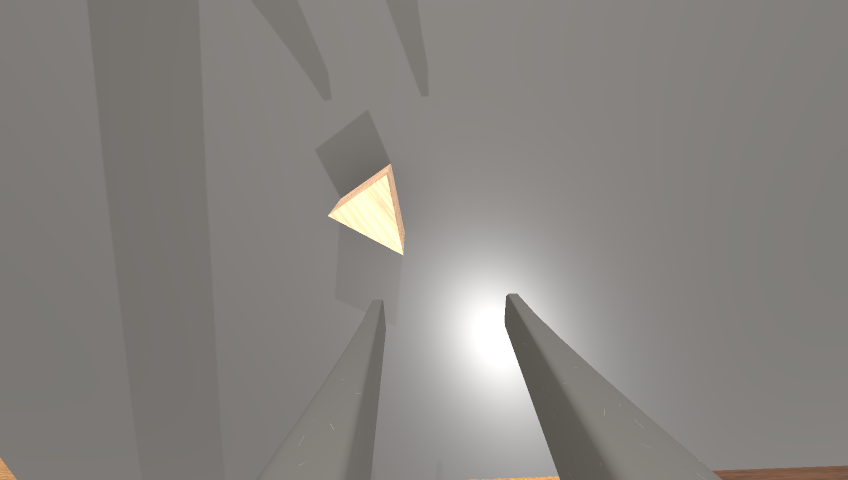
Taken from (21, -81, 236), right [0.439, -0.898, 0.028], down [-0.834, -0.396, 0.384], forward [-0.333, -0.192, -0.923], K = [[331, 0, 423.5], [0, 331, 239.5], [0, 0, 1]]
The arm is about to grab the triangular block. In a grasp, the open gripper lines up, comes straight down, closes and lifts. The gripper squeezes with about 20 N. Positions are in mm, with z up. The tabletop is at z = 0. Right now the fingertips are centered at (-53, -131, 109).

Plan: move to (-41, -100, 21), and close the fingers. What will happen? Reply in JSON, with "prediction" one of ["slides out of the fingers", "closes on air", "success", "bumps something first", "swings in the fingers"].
{"prediction": "bumps something first"}

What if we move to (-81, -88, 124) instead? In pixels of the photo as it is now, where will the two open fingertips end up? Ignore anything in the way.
(260, 349) and (391, 342)

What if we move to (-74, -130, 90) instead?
(369, 323) and (473, 318)

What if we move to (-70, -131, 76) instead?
(377, 302) and (474, 297)

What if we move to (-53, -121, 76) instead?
(373, 271) and (474, 267)
